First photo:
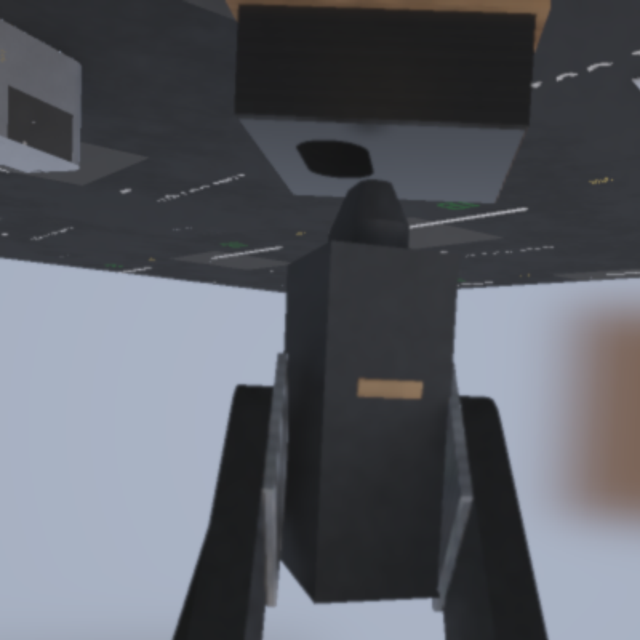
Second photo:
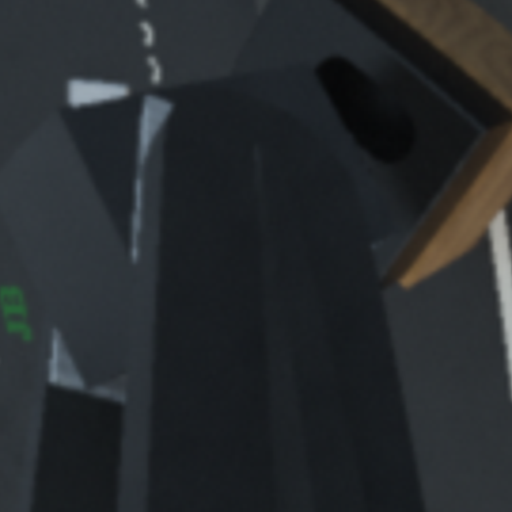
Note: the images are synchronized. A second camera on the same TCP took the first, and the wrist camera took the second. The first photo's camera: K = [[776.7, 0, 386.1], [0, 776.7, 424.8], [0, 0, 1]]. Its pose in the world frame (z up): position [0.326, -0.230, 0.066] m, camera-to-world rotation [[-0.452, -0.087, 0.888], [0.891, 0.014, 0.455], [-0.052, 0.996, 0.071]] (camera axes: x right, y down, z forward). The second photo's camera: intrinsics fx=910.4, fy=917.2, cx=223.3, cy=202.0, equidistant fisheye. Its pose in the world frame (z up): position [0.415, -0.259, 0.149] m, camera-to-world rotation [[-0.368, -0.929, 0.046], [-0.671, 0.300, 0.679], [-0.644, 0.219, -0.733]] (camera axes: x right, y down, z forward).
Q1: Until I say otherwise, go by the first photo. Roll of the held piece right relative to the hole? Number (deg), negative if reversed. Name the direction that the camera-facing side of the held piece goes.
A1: 21.4
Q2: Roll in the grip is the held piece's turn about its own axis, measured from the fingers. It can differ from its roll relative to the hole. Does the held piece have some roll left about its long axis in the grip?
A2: No
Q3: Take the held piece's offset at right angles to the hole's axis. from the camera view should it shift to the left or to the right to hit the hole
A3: to the left
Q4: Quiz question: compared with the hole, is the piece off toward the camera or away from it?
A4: Toward it
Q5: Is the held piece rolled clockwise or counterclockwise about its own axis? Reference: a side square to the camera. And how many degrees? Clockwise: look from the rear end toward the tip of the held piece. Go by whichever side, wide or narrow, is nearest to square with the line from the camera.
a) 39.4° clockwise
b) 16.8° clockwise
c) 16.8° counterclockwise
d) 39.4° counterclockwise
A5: b
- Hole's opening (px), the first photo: (337, 160)
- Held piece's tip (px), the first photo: (369, 187)
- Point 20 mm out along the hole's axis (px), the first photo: (330, 309)
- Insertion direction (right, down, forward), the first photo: [0.05, -1.00, -0.07]
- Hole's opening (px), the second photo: (361, 109)
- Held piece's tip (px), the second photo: (350, 160)
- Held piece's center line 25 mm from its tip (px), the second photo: (238, 199)
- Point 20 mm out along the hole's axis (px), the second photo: (278, 131)
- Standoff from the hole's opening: 4.4 mm
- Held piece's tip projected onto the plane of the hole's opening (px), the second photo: (366, 154)
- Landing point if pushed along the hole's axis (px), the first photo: (371, 153)
